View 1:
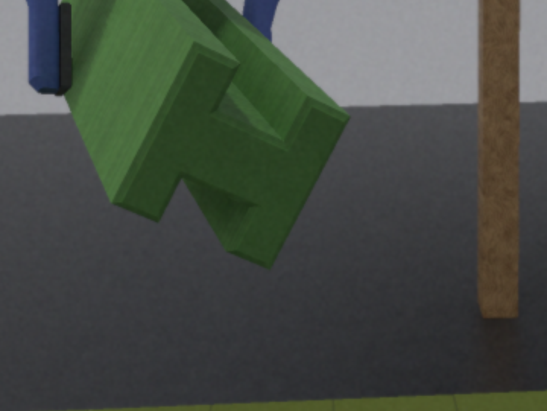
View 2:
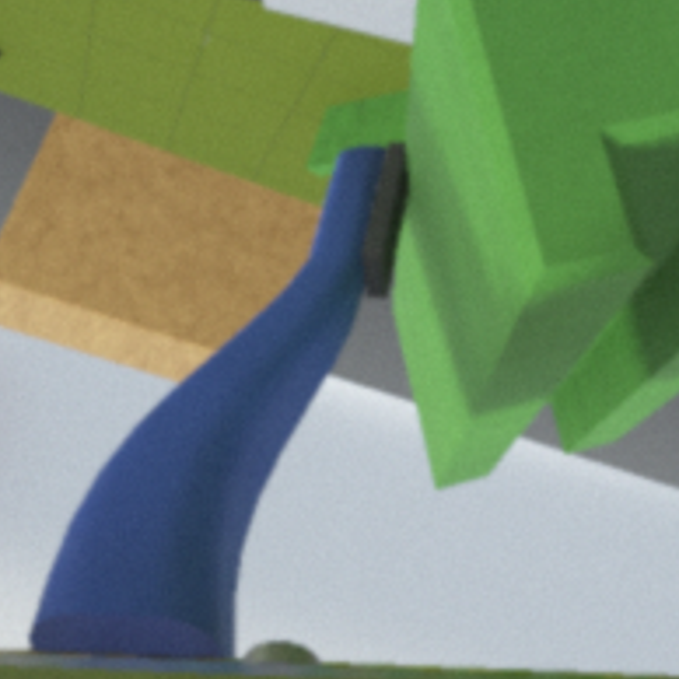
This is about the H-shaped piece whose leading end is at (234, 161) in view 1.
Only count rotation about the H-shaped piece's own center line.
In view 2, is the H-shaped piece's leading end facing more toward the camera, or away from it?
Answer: away

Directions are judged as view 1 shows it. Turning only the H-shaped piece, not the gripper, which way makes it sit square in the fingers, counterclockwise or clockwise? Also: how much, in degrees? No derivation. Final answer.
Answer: counterclockwise, 18 deg

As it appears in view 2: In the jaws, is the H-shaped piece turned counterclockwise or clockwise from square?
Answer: counterclockwise
